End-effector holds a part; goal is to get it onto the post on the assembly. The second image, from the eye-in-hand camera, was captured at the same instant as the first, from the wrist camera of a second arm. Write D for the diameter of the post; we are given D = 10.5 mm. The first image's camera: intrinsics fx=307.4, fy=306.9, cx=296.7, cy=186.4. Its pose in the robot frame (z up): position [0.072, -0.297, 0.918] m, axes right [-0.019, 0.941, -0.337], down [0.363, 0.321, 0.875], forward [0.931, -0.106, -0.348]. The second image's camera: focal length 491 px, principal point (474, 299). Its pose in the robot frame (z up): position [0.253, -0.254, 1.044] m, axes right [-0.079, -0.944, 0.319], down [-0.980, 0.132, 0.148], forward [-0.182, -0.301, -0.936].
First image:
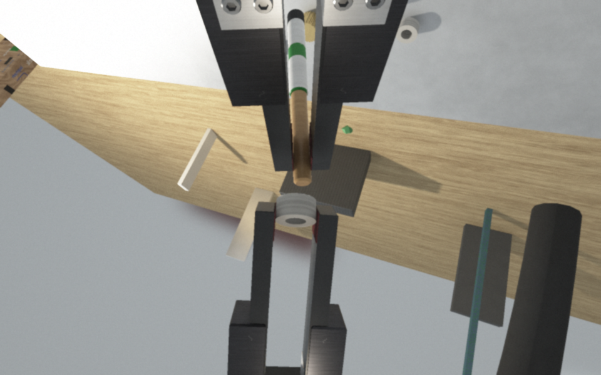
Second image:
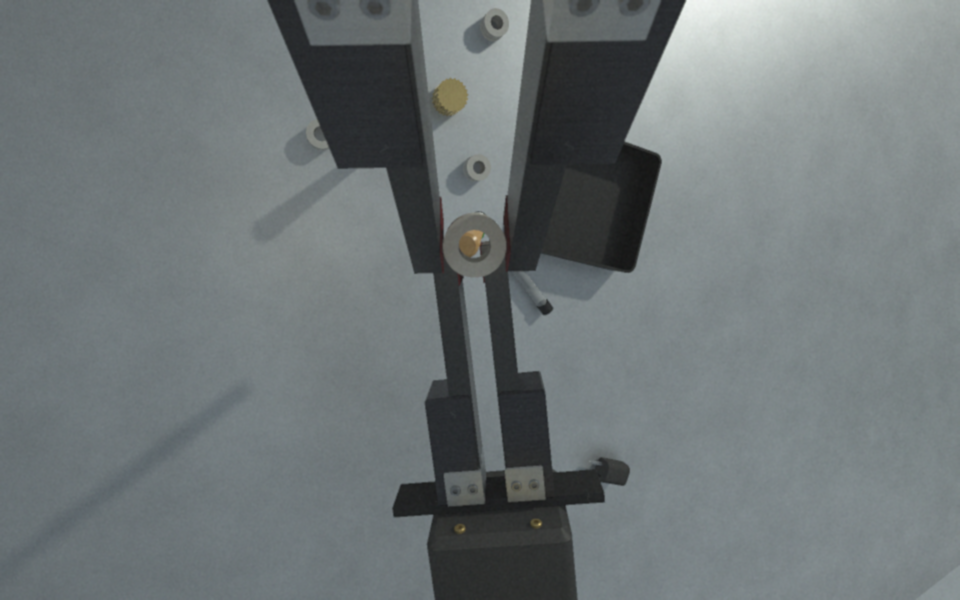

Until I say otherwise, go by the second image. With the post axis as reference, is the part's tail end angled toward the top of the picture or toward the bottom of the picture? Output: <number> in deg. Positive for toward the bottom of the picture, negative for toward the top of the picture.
0
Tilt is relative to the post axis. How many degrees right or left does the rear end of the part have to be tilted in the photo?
4° left.
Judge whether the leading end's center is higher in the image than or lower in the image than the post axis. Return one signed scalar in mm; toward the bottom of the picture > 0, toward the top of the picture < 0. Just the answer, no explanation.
-2.5
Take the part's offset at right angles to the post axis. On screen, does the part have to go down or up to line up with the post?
Down
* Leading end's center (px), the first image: (296, 200)
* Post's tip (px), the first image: (302, 183)
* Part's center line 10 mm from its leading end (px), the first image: (295, 216)
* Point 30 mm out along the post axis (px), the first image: (304, 233)
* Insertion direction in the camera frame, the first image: [-0.03, -0.92, 0.40]
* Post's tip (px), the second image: (465, 245)
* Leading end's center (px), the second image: (473, 242)
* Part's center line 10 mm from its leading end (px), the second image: (474, 245)
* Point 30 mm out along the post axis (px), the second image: (460, 256)
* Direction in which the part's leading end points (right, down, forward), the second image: [-0.02, -0.23, 0.97]
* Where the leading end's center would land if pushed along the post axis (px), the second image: (475, 239)
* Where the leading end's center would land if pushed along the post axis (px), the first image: (295, 185)
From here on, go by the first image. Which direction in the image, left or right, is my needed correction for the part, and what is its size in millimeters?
Right, 4.0 mm
